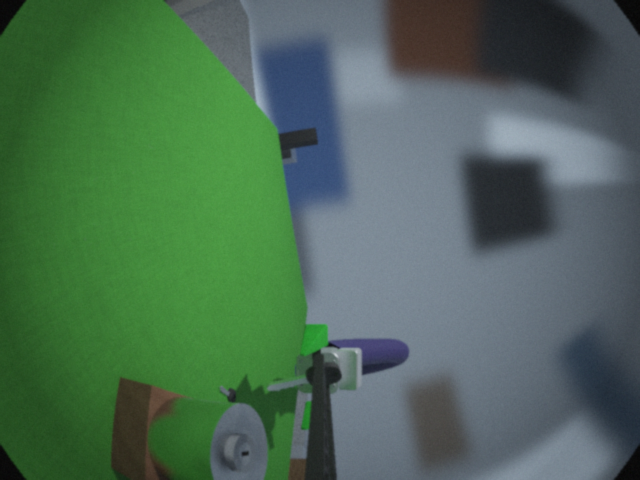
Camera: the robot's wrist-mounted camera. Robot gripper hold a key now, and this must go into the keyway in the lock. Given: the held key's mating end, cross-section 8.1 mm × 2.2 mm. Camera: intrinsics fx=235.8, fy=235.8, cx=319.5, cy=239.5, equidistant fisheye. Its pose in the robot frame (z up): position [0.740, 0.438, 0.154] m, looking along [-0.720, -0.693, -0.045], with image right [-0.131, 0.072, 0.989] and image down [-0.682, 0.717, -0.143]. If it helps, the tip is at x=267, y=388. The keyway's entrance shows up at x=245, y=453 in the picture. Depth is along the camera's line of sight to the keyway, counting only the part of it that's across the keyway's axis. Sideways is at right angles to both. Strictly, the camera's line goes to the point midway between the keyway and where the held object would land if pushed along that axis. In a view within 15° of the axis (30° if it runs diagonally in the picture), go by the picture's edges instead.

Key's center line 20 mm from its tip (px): x=300, y=381
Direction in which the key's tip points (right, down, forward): [-0.95, 0.31, -0.02]
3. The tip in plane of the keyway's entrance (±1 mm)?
No
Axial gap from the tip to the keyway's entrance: 15 mm
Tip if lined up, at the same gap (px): x=269, y=456
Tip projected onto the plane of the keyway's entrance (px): x=245, y=388
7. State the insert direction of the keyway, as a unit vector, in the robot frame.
[-0.09, 0.00, -1.00]
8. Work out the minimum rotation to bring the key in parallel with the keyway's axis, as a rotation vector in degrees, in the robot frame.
[-10, 1, 1]
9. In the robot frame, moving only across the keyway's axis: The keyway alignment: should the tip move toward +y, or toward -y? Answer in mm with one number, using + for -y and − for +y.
-42
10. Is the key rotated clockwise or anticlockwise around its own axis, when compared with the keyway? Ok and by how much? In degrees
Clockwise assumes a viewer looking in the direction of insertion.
Hard to tell from this view: probably between 46° clockwise and 12° clockwise. I'd look again from closer, or from another side.
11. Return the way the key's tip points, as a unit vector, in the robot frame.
[-0.08, 0.17, -0.98]
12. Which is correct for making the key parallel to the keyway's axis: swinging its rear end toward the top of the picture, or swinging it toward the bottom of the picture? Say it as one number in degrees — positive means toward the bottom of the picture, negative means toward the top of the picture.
10
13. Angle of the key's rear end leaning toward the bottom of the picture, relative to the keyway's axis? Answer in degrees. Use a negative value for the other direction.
-10
